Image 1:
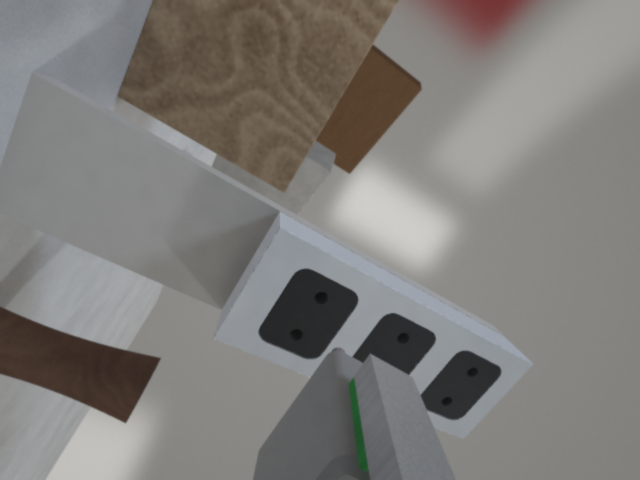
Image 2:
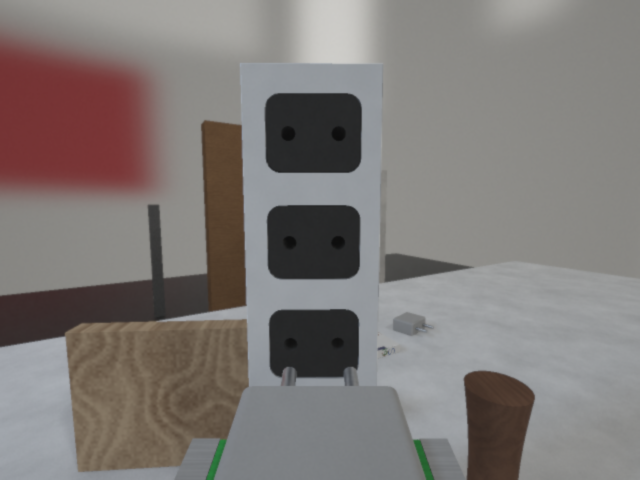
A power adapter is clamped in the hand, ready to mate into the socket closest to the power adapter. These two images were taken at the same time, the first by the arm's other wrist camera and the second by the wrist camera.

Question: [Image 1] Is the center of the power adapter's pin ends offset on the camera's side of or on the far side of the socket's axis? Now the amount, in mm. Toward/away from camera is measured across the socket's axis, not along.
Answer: Far side, 3.8 mm

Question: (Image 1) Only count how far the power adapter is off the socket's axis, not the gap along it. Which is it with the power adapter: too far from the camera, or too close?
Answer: Too far from the camera, 3.8 mm.

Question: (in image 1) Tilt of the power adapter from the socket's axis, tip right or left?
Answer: Right

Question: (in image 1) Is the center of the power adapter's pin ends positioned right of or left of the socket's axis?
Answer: Right

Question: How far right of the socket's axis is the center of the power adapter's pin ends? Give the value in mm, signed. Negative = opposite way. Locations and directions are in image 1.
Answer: 1.4

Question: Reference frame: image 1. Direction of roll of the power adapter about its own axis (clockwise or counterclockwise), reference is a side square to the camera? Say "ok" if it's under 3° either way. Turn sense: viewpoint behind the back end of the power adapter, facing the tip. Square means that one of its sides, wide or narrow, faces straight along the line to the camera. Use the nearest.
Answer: Clockwise

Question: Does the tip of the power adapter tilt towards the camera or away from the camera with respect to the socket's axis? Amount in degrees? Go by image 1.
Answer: Away, 6°
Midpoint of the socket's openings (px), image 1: (308, 316)
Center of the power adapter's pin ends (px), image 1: (321, 374)
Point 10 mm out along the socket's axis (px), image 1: (310, 332)
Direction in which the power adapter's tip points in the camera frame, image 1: [0.00, -0.25, 0.97]
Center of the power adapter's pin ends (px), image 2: (319, 371)
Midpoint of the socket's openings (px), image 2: (314, 344)
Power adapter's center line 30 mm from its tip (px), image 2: (319, 461)
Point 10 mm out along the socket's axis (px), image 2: (314, 356)
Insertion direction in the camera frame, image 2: [-0.01, -0.11, 0.99]
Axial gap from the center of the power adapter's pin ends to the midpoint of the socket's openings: 27.3 mm
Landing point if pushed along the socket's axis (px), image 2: (319, 335)
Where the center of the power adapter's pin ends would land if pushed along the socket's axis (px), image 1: (313, 324)
